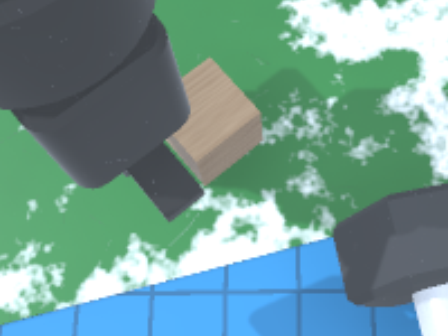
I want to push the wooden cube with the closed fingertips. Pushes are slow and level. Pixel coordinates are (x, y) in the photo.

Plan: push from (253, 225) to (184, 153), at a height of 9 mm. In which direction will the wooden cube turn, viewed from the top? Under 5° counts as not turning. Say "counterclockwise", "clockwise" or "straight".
clockwise
